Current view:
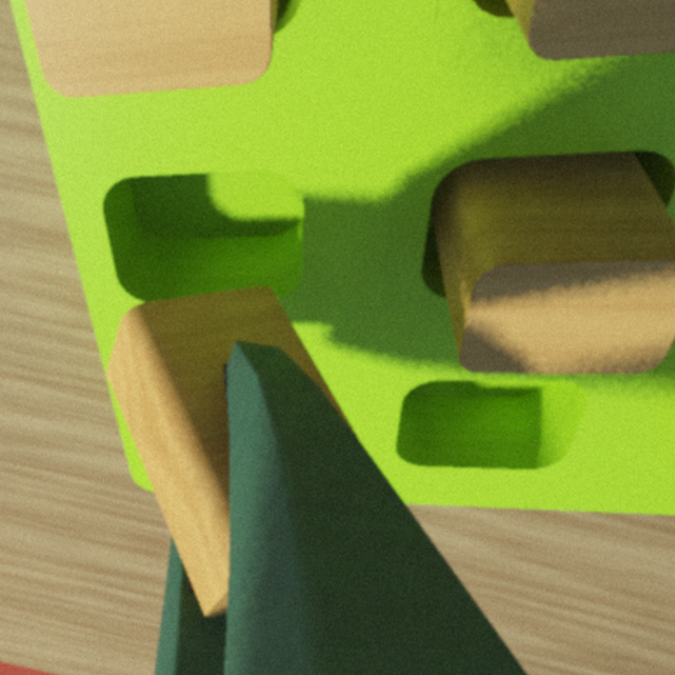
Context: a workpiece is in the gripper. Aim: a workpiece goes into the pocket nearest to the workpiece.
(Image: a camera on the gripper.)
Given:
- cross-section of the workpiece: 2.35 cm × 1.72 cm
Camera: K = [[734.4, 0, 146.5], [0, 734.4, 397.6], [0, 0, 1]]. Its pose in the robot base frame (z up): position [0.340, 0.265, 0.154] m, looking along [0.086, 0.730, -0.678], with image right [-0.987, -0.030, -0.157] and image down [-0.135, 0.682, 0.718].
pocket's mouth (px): [203, 242]
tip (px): [188, 333]
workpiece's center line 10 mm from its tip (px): [215, 388]
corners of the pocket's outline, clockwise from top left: [95, 178], [303, 167], [302, 301], [122, 304]
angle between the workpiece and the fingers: 25°
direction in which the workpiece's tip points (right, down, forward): [-0.35, -0.81, 0.47]
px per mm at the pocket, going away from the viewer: 5.6
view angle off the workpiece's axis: 58°
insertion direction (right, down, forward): [0.16, -0.72, 0.68]
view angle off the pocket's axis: 35°
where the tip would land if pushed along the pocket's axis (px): [198, 278]

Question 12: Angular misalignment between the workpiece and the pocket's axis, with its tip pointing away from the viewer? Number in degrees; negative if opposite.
-11

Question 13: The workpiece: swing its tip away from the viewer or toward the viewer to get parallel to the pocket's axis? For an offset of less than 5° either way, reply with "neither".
away

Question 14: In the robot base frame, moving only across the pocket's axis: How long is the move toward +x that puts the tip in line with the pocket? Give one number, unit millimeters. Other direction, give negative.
-0.3

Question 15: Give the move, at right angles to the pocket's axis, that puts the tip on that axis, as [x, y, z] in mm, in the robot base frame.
[-0.3, -6.7, 0.0]

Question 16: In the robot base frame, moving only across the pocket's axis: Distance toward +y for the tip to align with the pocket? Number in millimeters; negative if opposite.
-6.7

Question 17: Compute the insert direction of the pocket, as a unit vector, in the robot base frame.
[0.00, 0.00, -1.00]

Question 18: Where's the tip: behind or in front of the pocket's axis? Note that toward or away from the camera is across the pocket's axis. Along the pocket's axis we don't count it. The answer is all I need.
behind

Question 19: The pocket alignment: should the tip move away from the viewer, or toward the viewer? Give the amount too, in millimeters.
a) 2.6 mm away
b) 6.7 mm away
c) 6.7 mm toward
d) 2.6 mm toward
c

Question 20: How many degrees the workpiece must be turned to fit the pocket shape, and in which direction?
20° counterclockwise

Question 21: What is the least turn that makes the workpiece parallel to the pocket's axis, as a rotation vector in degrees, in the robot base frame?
[12, 30, 0]
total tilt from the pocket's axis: 32°
